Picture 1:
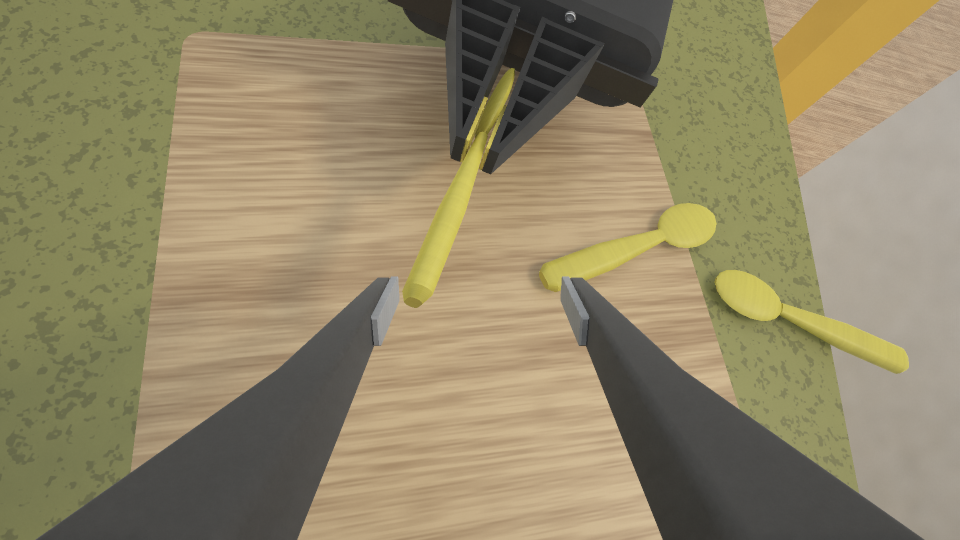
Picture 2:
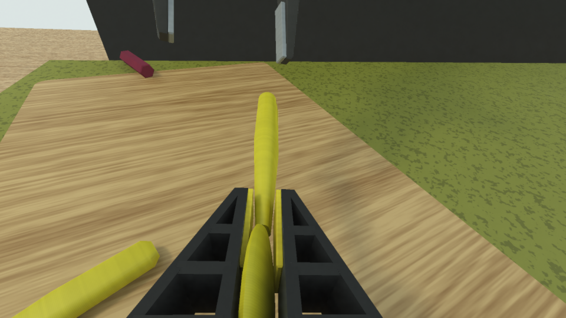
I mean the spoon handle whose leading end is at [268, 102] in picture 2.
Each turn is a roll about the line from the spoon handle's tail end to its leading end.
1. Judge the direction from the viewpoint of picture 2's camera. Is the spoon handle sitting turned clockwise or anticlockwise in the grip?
Anticlockwise
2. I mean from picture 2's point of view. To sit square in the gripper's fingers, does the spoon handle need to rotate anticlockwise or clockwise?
Clockwise
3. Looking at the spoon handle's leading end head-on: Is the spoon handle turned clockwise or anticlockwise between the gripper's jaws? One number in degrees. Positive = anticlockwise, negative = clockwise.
-13
